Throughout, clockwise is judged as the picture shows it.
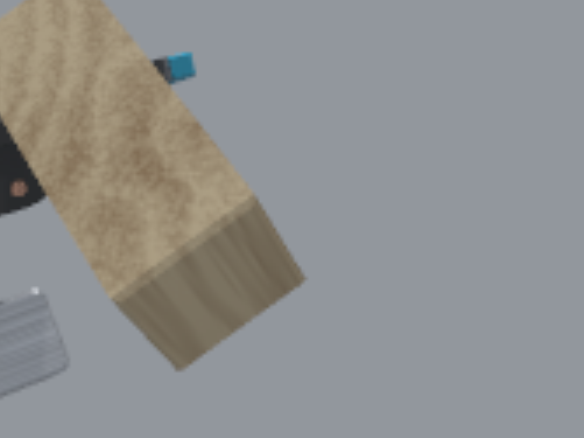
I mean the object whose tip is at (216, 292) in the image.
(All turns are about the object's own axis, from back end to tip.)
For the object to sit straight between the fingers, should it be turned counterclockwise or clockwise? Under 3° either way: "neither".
clockwise
